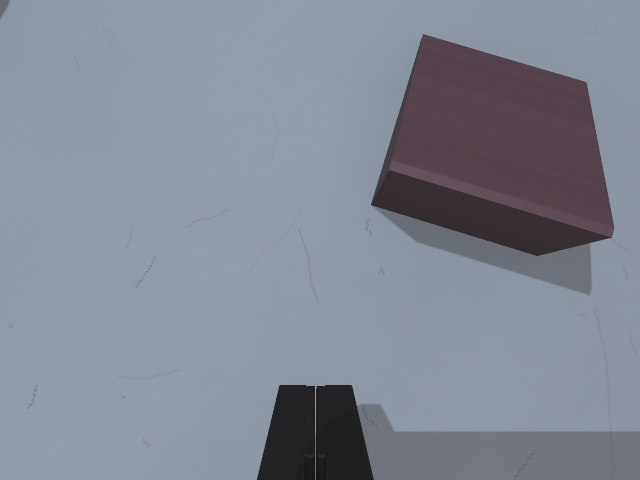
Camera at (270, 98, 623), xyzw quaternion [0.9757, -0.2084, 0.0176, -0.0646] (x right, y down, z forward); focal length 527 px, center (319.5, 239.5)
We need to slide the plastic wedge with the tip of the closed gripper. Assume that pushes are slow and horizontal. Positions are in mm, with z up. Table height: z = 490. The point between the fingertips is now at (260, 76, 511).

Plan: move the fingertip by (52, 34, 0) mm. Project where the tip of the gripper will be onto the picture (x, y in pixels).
(468, 186)

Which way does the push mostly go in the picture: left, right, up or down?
up

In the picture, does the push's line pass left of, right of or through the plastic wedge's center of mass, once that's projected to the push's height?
Through it

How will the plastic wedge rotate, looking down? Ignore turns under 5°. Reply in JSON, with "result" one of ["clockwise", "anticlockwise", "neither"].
{"result": "neither"}

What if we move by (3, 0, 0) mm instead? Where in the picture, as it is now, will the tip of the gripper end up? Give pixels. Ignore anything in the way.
(330, 427)
